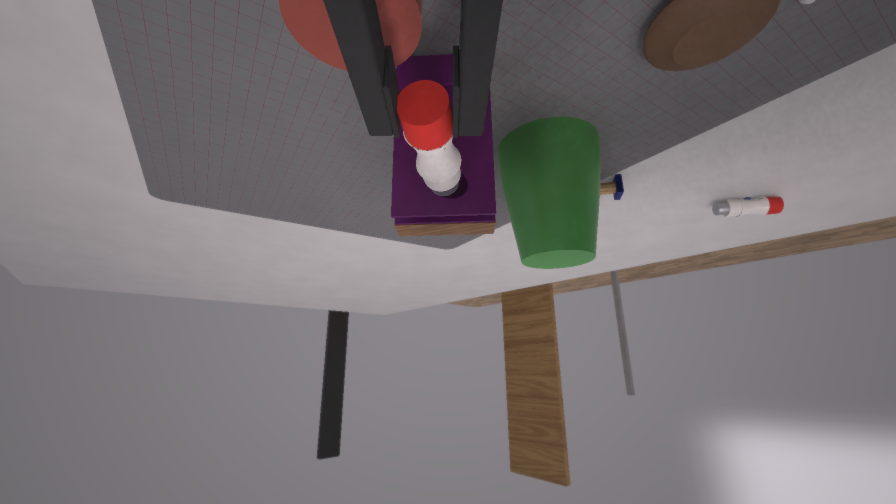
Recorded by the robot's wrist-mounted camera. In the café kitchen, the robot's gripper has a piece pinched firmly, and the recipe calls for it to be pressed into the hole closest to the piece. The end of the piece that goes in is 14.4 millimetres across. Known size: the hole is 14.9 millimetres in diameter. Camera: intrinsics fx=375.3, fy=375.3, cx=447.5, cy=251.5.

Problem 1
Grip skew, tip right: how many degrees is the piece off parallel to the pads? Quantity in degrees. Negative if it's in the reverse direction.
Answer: +7

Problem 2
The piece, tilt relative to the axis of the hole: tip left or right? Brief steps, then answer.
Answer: Tip at [444, 183]
50 mm back along its center line: [427, 120]
If it were straight, that would be at [435, 119]
The difference has a component of 8.1 px left
At about 2.76 px/mm, that's 8.1 / 2.76 = 2.9 mm
Its back end leans asin(2.9 / 50) = 3° that way, so its tip points right
So: right
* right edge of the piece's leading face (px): [458, 181]
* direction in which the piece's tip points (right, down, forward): [0.12, 0.28, 0.95]
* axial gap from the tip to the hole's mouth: 0.6 mm
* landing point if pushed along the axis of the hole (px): [444, 183]
